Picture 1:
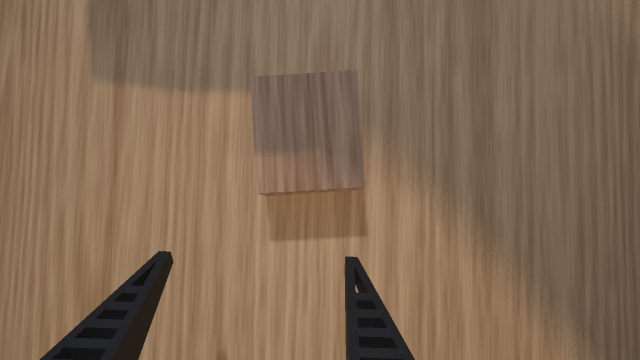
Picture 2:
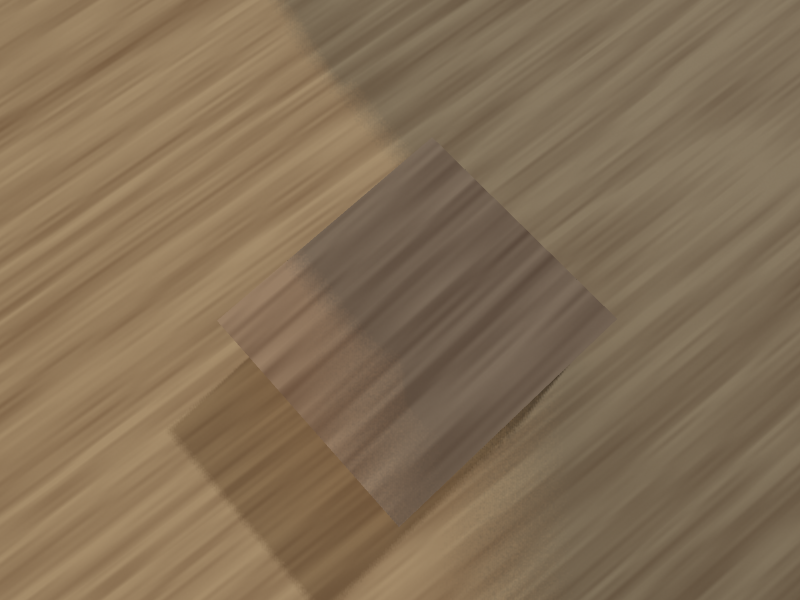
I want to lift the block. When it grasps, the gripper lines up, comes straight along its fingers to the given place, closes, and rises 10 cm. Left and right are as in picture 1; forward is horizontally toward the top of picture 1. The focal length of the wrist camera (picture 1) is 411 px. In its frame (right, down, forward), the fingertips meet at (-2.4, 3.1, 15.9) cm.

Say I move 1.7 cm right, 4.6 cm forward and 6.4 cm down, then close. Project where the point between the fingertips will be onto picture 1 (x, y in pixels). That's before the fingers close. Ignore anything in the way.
(309, 161)

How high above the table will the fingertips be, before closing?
1.8 cm

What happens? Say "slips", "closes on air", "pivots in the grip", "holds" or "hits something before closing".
holds

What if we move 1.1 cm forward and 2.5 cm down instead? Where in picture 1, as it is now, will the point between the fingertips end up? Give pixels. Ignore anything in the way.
(267, 227)

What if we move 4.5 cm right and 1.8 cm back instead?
(374, 307)
